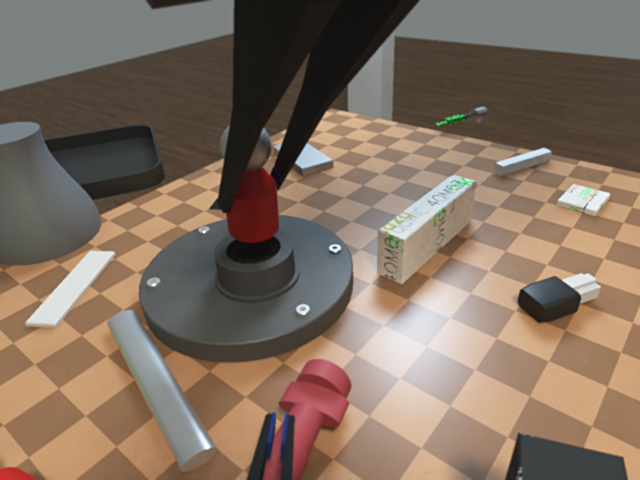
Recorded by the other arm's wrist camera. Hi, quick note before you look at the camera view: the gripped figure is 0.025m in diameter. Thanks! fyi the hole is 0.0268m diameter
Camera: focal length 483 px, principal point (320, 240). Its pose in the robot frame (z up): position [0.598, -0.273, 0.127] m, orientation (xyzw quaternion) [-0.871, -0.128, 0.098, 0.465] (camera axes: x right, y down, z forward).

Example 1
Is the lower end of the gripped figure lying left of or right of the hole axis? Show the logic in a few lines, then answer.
Leading end at (253, 227), hole at (253, 247)
Gap along the axis ≈ 7.4 mm
Pushed straight in, it lands at (255, 240)
Its miss has a component of 3.3 px right
Scale that way ≈ 2.04 px/mm
Offset = 3.3 / 2.04 = 1.6 mm
=> Right

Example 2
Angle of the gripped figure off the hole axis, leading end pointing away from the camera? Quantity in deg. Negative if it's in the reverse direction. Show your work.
If it were straight, the gripped figure would be seen about 59° from end-on
It's seen about 55° from end-on
Its rear end leans 59 - 55 = 4° towards the camera, so its leading end points away from the camera
=> +4

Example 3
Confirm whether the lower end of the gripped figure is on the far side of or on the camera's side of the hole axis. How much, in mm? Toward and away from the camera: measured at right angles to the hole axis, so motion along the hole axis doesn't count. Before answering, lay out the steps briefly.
Leading end at (253, 227), hole at (253, 247)
Gap along the axis ≈ 7.4 mm
Pushed straight in, it lands at (255, 240)
Its miss has a component of 7.1 px away from the camera
Scale that way ≈ 1.1 px/mm
Offset = 7.1 / 1.1 = 6.5 mm
=> Far side, 6.5 mm

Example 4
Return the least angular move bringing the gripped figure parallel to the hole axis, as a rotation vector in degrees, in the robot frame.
[-3, -4, 0]

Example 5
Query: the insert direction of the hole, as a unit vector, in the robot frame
[0.00, 0.00, -1.00]

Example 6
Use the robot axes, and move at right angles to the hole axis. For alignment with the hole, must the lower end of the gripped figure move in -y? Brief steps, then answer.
Move right ≈ -1.6 mm, along [0.87, 0.49, 0.00]
Move away from the camera ≈ -6.5 mm, along [-0.49, 0.87, 0.00]
y: -1.6 × 0.49 + -6.5 × 0.87 = -6.4 mm
=> Yes

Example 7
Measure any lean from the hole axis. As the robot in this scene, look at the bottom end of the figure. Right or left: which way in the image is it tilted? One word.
left

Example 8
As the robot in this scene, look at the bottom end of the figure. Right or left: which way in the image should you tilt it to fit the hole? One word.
right

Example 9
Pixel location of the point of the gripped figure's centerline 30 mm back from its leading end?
(248, 174)

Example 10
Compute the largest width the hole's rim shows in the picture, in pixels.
55 px

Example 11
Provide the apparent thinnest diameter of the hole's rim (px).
30 px

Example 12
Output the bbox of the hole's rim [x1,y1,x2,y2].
[226, 233, 280, 263]

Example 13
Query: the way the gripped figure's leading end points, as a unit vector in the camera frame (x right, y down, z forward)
[0.00, 0.80, 0.60]

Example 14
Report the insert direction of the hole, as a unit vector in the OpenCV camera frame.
[0.05, 0.83, 0.55]

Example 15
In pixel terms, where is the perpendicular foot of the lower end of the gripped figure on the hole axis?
(251, 235)
